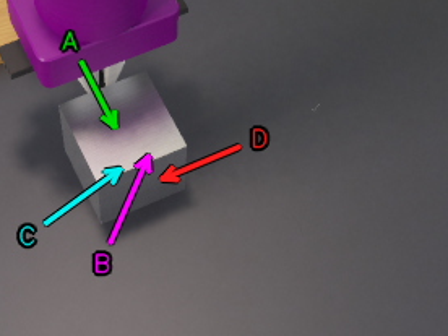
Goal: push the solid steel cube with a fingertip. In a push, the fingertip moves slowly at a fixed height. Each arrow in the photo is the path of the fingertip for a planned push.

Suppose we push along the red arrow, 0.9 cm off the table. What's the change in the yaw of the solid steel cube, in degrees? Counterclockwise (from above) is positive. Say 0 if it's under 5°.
-22
